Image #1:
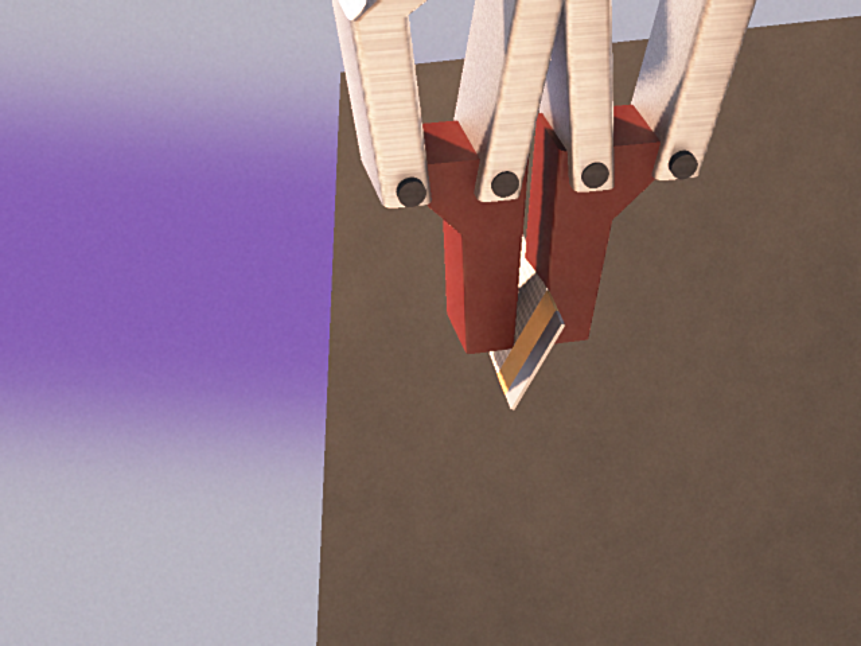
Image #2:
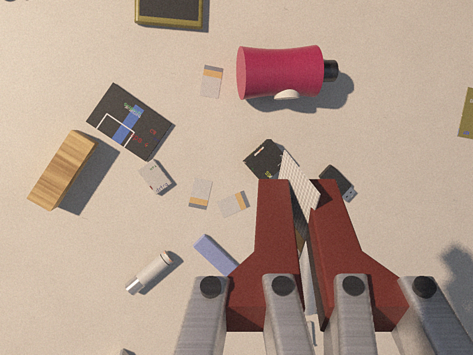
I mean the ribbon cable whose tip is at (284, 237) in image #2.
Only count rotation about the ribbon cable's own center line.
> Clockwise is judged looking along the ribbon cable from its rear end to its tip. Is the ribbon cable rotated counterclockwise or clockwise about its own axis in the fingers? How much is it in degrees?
counterclockwise, 24°

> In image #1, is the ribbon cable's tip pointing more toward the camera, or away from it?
toward
